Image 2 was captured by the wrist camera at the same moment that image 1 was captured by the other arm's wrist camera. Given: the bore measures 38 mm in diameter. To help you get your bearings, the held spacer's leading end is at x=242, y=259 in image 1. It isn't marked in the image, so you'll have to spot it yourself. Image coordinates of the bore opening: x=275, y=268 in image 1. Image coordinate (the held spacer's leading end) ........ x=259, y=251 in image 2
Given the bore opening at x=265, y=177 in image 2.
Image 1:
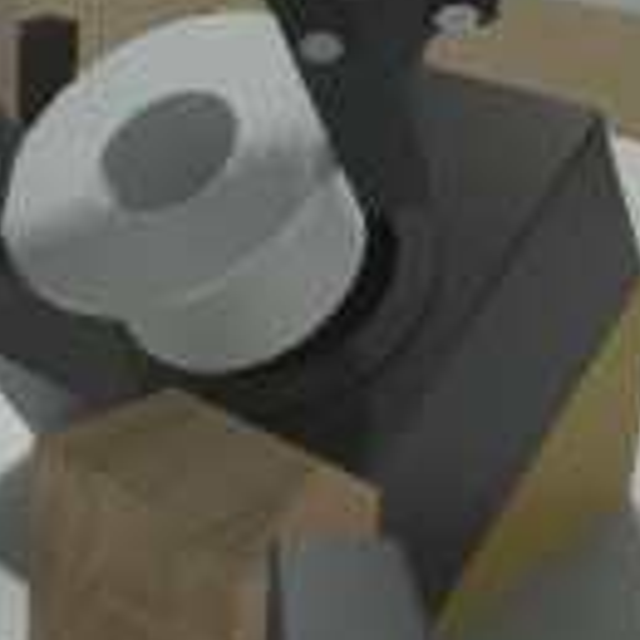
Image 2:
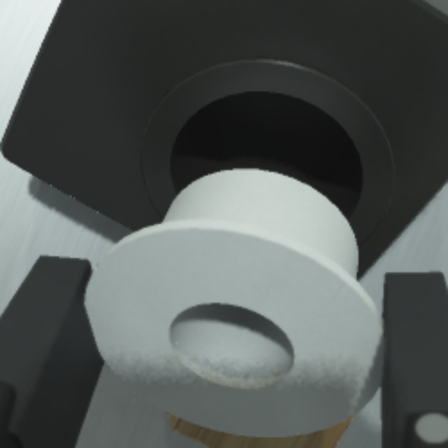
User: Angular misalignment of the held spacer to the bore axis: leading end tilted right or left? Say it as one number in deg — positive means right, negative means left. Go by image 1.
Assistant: 4

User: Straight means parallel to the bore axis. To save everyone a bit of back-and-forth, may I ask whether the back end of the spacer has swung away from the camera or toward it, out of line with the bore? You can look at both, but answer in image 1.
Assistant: Away

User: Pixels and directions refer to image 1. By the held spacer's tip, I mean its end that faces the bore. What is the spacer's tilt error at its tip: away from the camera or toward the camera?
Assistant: The tip is off by 2° toward the camera.

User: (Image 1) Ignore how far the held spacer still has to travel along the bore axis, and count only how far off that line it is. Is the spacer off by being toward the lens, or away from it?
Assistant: Toward the lens, 7.1 mm.

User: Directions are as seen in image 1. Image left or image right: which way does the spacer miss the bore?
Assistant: Image left

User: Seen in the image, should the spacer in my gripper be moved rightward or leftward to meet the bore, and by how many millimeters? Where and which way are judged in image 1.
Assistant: Rightward, 3.6 mm
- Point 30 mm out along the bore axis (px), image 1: x=205, y=139
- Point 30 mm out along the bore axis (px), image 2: x=245, y=282
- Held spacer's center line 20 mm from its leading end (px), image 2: x=236, y=327
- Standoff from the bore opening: 12.8 mm
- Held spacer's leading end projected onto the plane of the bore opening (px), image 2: x=266, y=210
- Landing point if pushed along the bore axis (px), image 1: x=271, y=312

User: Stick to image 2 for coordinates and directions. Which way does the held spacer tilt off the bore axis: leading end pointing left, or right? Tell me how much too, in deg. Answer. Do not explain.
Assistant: Right, 4°

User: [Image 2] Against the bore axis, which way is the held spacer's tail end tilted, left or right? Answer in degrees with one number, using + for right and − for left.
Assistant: -4
